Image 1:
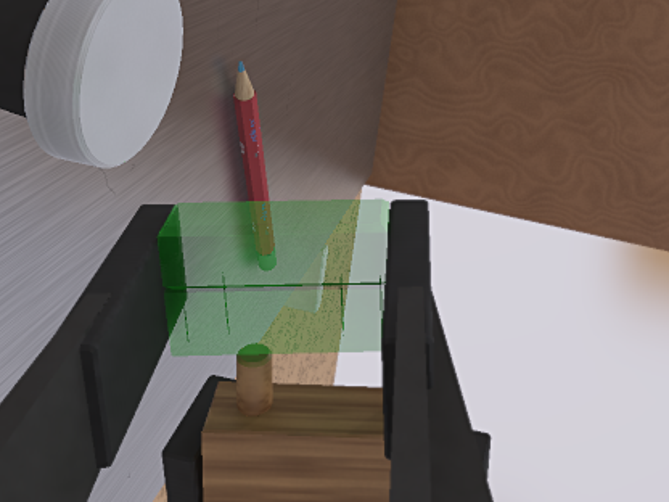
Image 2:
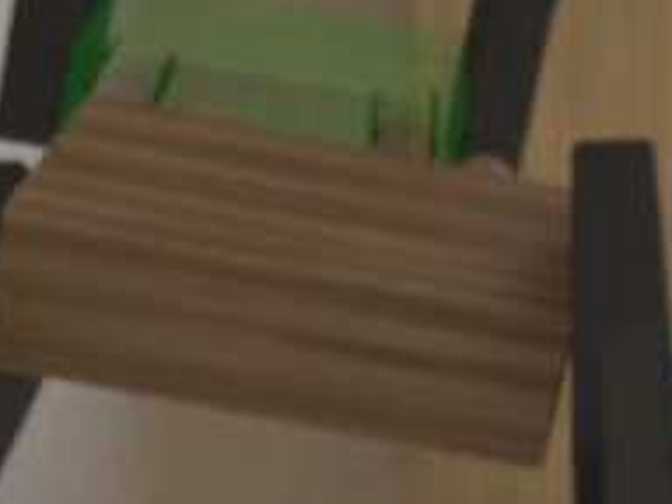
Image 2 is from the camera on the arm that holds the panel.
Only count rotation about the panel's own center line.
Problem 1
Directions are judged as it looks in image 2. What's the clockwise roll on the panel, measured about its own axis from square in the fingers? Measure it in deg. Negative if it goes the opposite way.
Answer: 14
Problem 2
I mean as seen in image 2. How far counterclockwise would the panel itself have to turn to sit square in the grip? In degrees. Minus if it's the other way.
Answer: 14
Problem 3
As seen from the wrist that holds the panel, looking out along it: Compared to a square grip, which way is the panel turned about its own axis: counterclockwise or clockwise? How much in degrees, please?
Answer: 14° clockwise
